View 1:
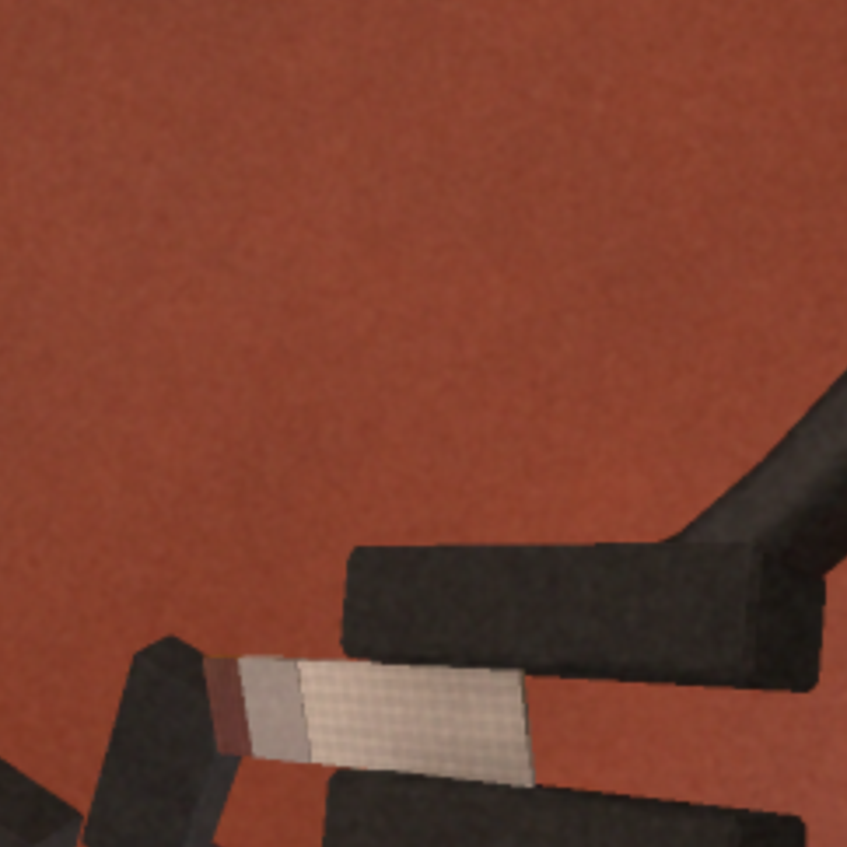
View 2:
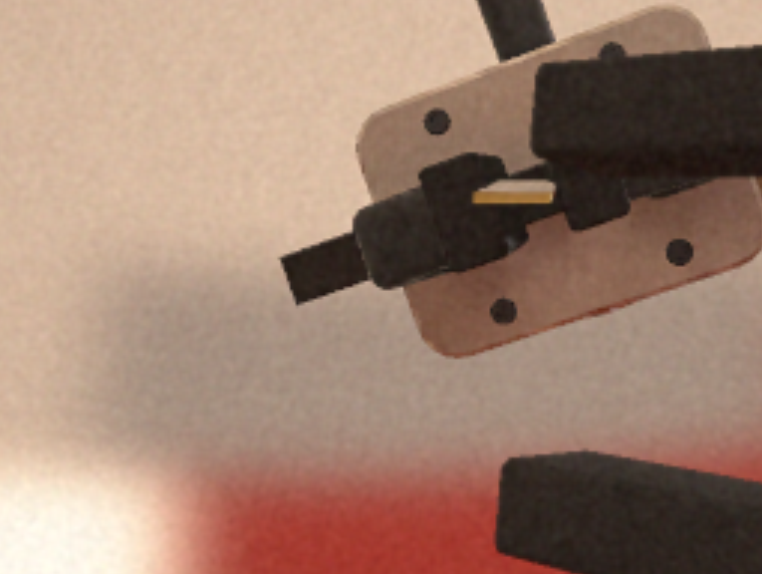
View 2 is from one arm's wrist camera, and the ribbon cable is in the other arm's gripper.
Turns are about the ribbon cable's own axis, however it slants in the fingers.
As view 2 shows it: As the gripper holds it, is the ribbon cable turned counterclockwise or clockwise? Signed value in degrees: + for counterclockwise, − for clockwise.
-20
